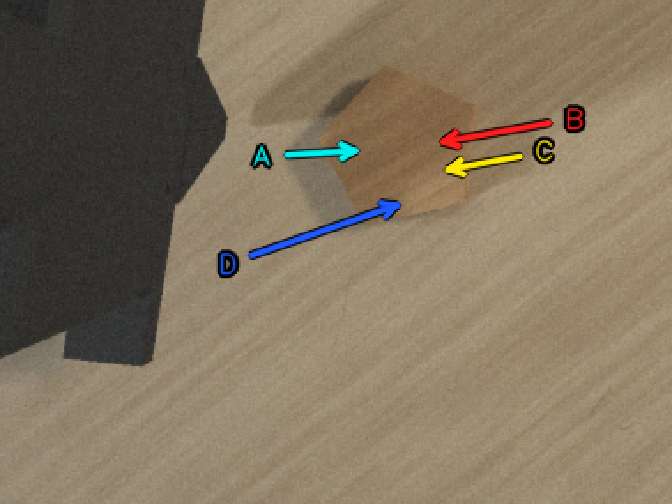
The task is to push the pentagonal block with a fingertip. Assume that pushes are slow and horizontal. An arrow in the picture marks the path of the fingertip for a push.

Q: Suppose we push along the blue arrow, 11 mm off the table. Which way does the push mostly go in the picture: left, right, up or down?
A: right

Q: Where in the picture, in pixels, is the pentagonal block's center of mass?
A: (405, 146)

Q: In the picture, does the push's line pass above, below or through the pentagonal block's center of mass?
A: Below it

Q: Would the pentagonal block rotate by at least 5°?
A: Yes.
